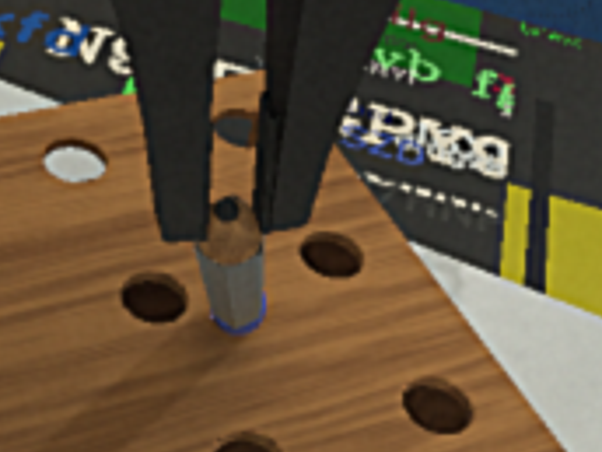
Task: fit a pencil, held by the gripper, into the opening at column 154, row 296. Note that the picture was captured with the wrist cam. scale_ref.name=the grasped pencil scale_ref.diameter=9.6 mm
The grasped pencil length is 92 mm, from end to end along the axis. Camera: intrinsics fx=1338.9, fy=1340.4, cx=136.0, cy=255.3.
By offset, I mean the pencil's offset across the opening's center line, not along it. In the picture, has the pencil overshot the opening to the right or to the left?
It has overshot to the right.
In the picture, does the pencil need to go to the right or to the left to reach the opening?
It needs to go to the left.
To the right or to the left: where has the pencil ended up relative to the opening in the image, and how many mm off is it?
To the right, 15.1 mm
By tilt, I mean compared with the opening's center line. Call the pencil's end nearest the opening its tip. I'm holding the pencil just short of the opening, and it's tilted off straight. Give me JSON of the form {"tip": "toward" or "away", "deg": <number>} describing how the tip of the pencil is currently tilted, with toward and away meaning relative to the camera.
{"tip": "away", "deg": 36}
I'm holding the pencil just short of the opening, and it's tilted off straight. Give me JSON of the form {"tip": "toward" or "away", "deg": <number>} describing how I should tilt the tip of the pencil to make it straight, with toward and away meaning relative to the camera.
{"tip": "toward", "deg": 36}
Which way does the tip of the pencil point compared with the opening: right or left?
Right
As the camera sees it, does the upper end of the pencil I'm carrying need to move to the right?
Yes
